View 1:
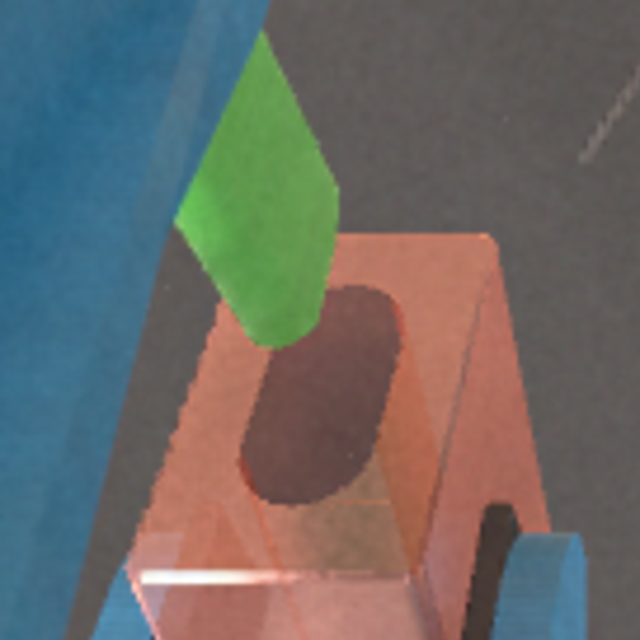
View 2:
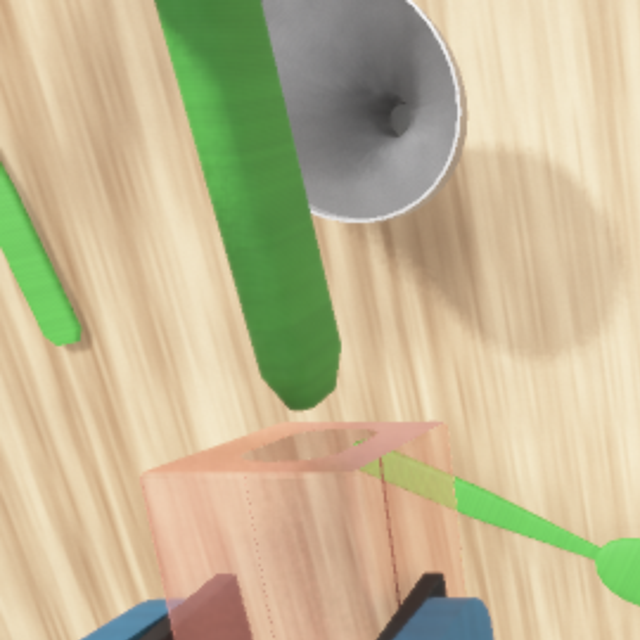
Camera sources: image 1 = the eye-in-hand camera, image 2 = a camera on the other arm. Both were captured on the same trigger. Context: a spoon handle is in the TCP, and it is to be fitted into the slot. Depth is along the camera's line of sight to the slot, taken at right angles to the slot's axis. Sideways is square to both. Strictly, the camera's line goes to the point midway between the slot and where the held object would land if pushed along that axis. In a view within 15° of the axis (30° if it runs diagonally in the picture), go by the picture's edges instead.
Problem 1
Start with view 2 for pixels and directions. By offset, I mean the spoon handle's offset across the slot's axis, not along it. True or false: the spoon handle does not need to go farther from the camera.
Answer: True
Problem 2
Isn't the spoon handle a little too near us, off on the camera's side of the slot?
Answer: No
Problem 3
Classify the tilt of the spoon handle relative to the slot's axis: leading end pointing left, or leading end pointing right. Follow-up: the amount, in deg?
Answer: 5° right
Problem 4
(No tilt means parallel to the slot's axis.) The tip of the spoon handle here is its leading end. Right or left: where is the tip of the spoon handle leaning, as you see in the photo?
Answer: right
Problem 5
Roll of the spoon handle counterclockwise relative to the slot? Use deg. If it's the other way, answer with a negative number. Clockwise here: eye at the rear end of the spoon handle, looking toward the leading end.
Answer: 0
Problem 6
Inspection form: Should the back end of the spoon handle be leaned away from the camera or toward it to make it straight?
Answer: The back end should be leaned 11° away from the camera.
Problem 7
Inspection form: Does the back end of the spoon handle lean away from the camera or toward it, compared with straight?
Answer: The back end leans 11° toward the camera.
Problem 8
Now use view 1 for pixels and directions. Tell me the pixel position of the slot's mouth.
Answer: (324, 389)
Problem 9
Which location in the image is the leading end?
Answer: (307, 284)
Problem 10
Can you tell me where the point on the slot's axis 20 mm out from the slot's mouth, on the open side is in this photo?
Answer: (268, 200)
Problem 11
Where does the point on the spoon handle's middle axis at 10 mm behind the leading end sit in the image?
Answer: (271, 218)
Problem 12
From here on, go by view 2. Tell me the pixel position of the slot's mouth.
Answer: (313, 443)
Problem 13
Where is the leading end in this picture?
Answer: (312, 397)
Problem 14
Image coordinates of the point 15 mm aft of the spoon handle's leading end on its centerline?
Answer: (273, 244)
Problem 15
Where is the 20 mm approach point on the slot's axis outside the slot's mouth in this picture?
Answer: (279, 223)
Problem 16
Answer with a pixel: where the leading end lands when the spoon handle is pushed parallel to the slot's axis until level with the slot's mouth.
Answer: (318, 433)
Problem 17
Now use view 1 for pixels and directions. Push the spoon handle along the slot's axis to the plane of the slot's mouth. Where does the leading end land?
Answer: (316, 315)
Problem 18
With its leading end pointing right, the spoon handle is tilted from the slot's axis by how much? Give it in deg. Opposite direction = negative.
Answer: 6
